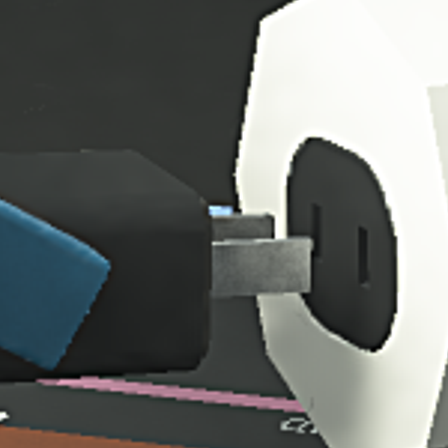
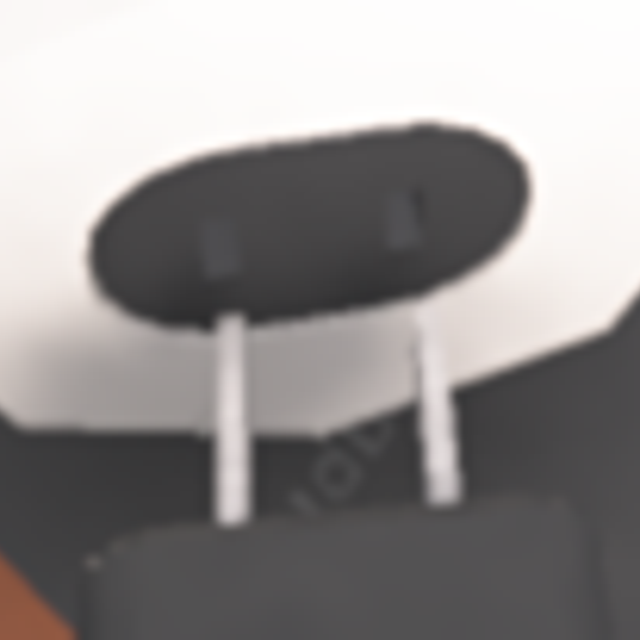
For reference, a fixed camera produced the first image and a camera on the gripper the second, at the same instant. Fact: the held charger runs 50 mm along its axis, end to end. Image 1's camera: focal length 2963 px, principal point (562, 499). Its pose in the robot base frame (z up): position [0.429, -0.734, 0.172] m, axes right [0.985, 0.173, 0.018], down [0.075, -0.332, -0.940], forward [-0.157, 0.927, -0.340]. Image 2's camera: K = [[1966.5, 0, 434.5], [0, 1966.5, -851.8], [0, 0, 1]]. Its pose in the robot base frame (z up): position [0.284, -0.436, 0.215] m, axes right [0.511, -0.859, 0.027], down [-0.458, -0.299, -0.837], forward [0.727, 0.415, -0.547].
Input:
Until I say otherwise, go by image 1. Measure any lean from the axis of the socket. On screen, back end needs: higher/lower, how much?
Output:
Lower, 4°
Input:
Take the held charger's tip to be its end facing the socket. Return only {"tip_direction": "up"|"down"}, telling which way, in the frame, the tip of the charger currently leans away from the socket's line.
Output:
{"tip_direction": "down"}
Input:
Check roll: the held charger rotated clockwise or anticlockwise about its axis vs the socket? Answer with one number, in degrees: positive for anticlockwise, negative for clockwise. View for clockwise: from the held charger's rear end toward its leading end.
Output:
0
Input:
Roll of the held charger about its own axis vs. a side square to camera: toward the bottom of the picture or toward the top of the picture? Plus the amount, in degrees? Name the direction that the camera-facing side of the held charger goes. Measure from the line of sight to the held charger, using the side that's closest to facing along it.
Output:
15° down
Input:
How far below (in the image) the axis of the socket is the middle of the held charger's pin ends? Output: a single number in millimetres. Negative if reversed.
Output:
0.1
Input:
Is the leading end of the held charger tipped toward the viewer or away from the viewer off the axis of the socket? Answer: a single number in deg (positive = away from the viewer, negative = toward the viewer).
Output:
-3
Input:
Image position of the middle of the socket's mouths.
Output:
(339, 244)
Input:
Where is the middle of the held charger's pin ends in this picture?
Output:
(291, 251)
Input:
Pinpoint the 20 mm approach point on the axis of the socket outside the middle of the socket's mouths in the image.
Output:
(187, 264)
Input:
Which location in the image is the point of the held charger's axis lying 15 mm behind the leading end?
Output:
(172, 257)
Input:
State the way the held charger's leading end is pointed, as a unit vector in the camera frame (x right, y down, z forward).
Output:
[0.90, -0.08, 0.44]
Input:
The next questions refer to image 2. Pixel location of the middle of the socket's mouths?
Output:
(313, 233)
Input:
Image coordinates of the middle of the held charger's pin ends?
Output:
(329, 332)
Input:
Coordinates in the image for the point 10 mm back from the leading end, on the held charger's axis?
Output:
(337, 498)
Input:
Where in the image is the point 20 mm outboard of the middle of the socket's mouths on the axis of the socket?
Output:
(352, 565)
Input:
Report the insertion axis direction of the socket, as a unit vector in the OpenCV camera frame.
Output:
[-0.17, -0.54, 0.82]
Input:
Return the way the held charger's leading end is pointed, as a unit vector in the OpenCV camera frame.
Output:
[-0.09, -0.50, 0.86]
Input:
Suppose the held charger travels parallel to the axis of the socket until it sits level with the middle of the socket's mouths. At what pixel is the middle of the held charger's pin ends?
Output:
(317, 232)
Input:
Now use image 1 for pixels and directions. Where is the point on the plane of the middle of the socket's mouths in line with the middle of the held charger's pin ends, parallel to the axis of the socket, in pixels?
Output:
(340, 245)
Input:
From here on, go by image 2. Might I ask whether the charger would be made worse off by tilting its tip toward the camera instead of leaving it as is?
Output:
No
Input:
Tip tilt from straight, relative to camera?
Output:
3° away from the camera.
